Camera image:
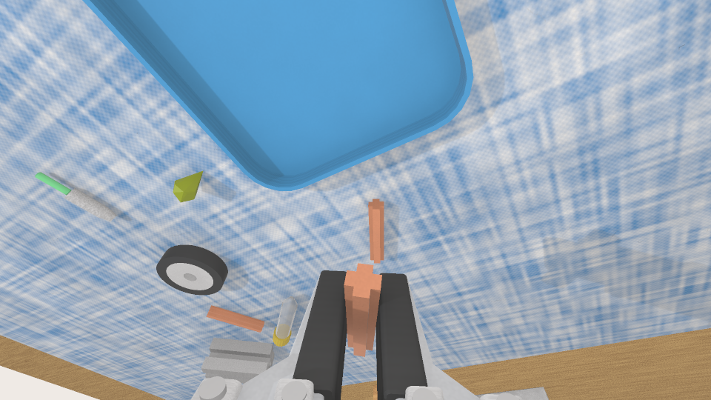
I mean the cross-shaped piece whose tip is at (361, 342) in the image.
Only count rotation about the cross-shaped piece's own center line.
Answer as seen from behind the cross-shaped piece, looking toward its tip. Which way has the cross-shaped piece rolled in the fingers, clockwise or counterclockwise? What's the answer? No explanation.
Clockwise
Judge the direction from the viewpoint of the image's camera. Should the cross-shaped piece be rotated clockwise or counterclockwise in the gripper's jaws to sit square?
Counterclockwise
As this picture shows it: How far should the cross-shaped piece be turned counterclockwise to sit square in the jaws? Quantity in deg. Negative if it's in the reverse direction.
5.7
